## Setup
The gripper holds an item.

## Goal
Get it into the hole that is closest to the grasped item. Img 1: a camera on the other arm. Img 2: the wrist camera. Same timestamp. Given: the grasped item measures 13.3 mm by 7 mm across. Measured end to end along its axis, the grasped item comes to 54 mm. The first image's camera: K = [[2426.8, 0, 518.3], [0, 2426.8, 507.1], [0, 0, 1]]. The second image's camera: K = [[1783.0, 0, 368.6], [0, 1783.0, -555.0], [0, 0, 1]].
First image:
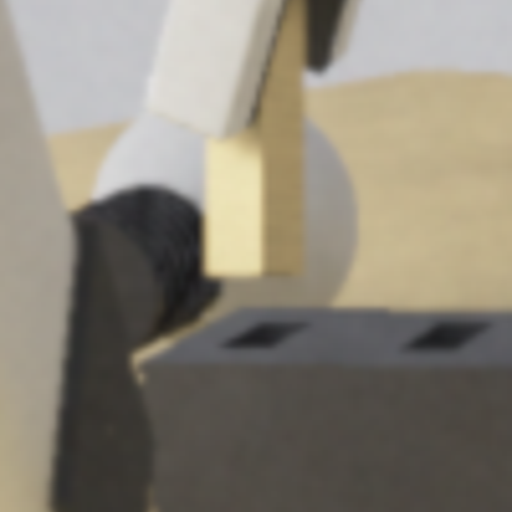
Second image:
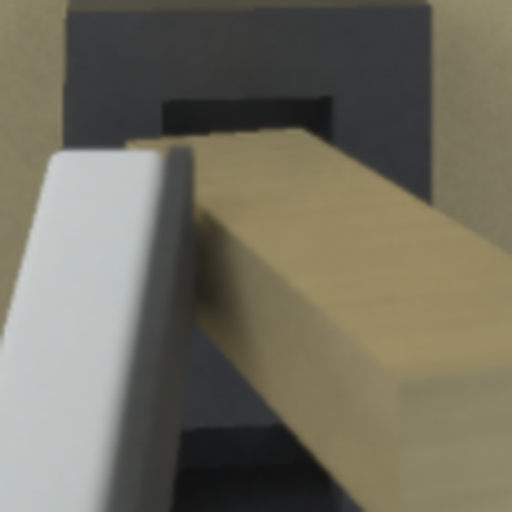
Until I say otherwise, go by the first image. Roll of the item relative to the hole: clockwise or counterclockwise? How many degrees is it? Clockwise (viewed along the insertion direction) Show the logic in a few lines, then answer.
Across its tip, its midline runs from (231, 274) to (283, 274)
Matched to the hole, that would run from (231, 274) to (283, 274)
So it's rolled about 0°
So: 0°

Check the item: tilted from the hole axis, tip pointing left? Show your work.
Tip at (257, 274)
10 mm back along its center line: (257, 192)
If it were straight, that would be at (249, 193)
The difference has a component of 8.1 px right
At about 8.25 px/mm, that's 8.1 / 8.25 = 1.0 mm
Its back end leans asin(1.0 / 10) = 6° that way, so its tip points left
So: Yes

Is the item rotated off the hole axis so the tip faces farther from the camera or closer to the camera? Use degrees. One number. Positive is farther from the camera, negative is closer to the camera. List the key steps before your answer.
If it were straight, the item would be seen about 79° from end-on
It's seen about 91° from end-on
Its back end leans 91 - 79 = 12° farther from the camera, so its tip points closer to the camera
So: -12

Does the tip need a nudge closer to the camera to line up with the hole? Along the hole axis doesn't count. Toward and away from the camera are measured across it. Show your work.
Tip at (257, 274), hole at (266, 334)
Gap along the axis ≈ 8.2 mm
Pushed straight in, it lands at (263, 340)
Its miss has a component of 5.4 px closer to the camera
Scale that way ≈ 1.76 px/mm
Offset = 5.4 / 1.76 = 3.1 mm
So: No
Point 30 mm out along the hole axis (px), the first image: (242, 93)
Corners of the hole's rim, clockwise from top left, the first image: (216, 347), (261, 321), (314, 322), (271, 347)
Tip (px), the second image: (214, 184)
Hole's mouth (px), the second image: (247, 147)
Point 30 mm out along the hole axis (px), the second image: (278, 246)
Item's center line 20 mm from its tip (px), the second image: (299, 253)
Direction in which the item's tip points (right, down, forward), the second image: [-0.35, 0.16, 0.92]
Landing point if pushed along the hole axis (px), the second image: (210, 161)
